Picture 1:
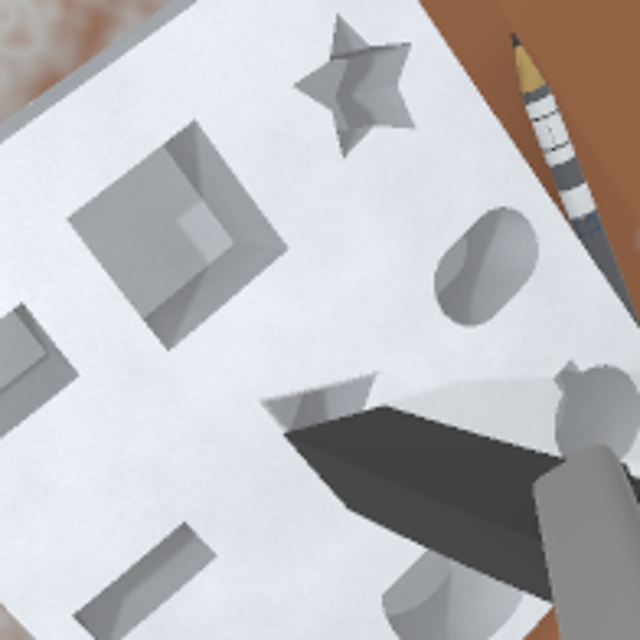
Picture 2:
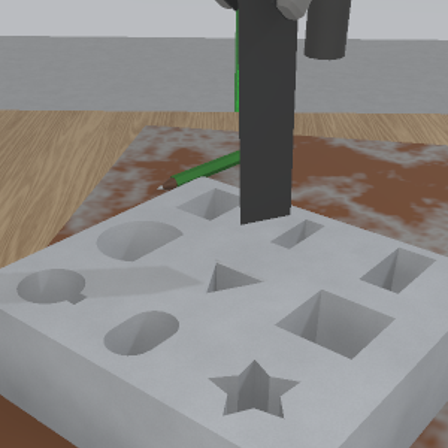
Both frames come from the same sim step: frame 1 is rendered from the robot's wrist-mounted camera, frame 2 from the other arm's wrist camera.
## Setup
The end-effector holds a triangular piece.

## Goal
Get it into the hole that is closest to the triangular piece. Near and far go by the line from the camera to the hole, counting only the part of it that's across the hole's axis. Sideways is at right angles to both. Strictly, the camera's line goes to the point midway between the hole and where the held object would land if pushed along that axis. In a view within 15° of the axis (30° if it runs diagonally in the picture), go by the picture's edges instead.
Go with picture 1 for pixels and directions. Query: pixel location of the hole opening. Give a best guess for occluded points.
(328, 423)
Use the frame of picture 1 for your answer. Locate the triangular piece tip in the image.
(339, 450)
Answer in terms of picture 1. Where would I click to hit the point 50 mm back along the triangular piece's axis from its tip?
(497, 513)
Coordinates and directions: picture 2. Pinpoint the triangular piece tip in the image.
(259, 214)
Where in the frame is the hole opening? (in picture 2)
(229, 277)
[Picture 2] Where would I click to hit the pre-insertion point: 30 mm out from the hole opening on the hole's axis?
(230, 212)
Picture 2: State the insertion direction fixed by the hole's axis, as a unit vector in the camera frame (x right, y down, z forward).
[-0.01, 0.79, 0.61]
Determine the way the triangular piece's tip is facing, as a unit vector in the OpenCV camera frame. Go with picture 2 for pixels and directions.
[0.02, 0.80, 0.60]
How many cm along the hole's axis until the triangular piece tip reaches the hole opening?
2.87 cm
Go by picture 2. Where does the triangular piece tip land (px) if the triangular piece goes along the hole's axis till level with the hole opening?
(256, 275)
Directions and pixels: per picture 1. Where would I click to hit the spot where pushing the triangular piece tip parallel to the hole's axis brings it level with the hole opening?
(277, 424)
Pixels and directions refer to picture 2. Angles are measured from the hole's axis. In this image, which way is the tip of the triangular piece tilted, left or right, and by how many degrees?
Right, 2 degrees
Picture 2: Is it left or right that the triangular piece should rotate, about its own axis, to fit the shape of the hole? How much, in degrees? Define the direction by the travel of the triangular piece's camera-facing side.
Left, 1°
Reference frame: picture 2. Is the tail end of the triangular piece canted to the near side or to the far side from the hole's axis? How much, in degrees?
Far side, 1°
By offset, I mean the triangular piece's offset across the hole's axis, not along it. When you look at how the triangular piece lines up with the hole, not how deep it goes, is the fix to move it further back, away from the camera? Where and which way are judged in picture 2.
No
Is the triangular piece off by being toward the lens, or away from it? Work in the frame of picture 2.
Away from the lens, 2.3 mm.
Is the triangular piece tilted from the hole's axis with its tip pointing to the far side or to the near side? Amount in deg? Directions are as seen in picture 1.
Near side, 2°
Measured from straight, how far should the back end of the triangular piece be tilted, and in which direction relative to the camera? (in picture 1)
2°, toward the camera
